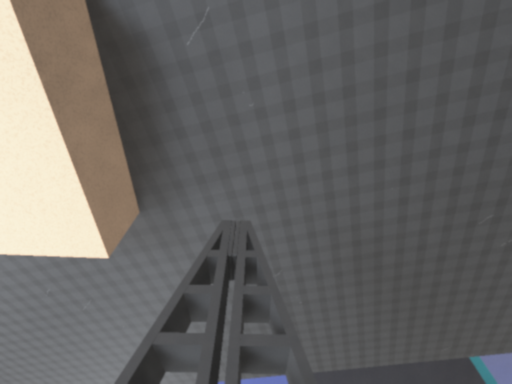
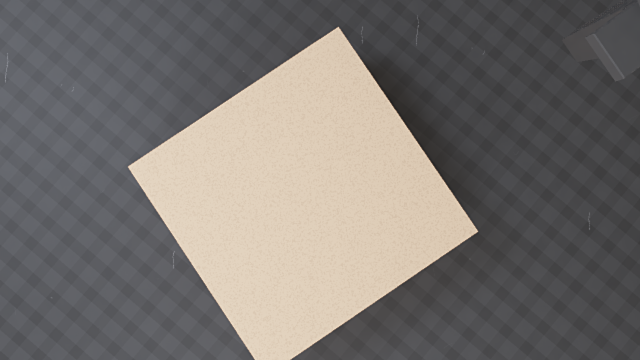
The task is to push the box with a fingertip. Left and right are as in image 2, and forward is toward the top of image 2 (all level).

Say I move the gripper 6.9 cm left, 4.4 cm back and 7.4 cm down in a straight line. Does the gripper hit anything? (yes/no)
no
